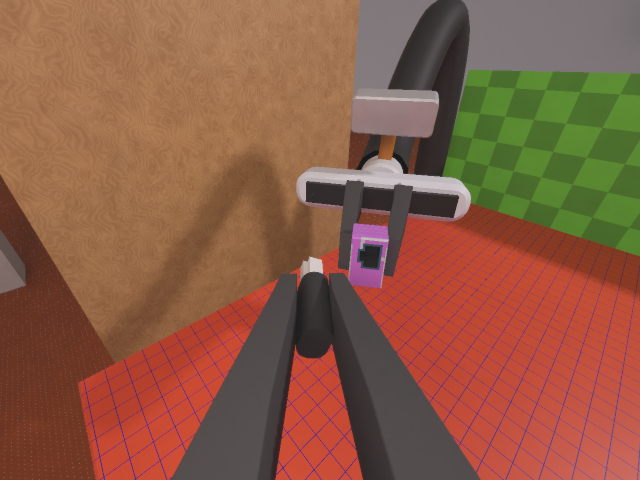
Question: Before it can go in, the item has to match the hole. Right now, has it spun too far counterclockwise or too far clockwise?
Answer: clockwise

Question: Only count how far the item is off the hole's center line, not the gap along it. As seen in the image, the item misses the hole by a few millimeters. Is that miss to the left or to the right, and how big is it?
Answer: To the left, 28.7 mm

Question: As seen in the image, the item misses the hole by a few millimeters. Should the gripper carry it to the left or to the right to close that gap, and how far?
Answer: To the right, 28.7 mm

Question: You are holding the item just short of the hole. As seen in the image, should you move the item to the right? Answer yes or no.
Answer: Yes

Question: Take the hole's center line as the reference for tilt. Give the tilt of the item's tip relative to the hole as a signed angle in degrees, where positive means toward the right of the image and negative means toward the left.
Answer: -12.5°

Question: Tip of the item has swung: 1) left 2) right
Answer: 1

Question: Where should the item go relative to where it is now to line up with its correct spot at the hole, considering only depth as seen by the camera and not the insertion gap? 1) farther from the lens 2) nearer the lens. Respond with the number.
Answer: 2

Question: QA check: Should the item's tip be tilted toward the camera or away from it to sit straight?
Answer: The tip should be tilted 2.0° away from the camera.
